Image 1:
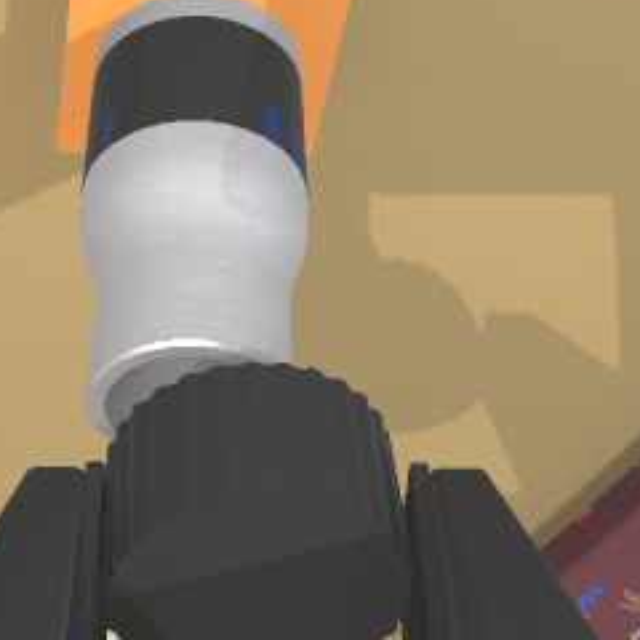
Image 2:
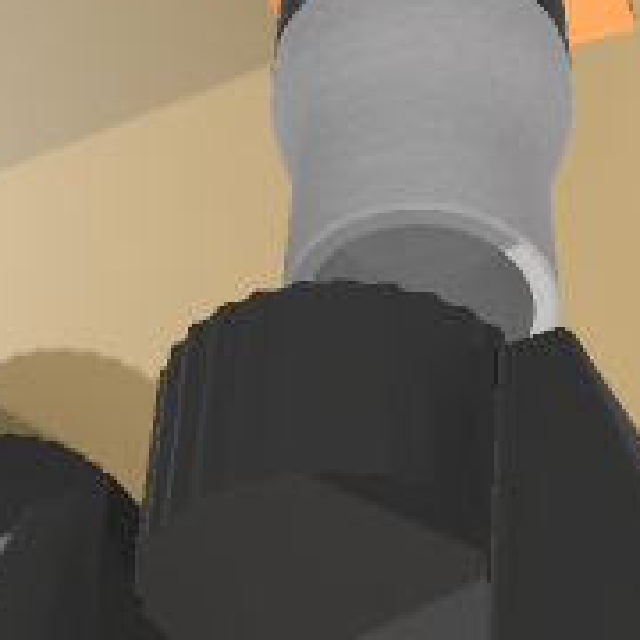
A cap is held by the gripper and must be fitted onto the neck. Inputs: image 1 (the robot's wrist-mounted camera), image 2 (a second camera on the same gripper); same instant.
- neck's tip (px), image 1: [189, 407]
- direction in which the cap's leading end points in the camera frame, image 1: [-0.08, -0.54, 0.84]
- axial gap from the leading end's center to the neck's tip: 5.5 mm
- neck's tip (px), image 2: [420, 311]
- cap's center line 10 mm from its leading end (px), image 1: [257, 565]
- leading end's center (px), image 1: [249, 462]
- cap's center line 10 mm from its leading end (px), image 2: [342, 547]
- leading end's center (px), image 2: [348, 402]
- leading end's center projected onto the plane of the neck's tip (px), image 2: [351, 337]

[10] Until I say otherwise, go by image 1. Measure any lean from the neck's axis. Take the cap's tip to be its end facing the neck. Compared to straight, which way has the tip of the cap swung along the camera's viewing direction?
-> Away from the camera

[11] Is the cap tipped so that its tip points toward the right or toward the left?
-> Its tip points toward the left.

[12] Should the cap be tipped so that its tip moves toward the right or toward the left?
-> Its tip should move toward the right.
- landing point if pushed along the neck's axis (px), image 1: [248, 406]

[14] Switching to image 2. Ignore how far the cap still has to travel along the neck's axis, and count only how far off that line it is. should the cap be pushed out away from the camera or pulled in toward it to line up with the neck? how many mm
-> pulled in toward the camera, 2.5 mm

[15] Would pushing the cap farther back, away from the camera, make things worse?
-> Yes

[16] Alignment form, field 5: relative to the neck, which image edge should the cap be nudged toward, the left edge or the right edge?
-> Right edge
